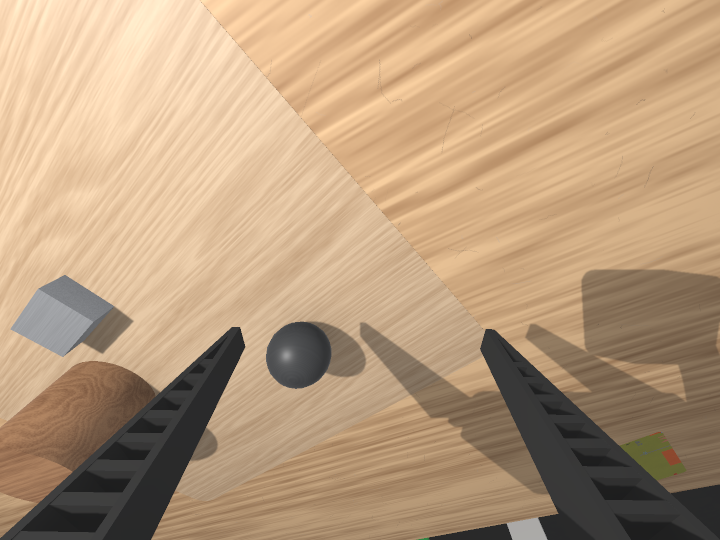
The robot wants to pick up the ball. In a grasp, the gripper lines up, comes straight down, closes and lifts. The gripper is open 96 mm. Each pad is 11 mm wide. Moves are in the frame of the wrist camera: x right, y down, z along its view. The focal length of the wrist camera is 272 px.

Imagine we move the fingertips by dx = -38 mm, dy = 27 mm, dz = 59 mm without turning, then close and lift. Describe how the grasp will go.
It's held firmly, and lifts cleanly.

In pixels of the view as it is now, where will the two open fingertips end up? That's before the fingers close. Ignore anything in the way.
(223, 357) and (377, 358)

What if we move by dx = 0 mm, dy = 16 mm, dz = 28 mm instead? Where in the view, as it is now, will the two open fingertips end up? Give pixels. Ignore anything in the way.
(266, 354) and (457, 356)

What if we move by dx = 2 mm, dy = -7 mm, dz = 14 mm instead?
(261, 313) and (474, 315)

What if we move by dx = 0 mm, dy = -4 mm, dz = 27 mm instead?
(265, 315) and (458, 316)
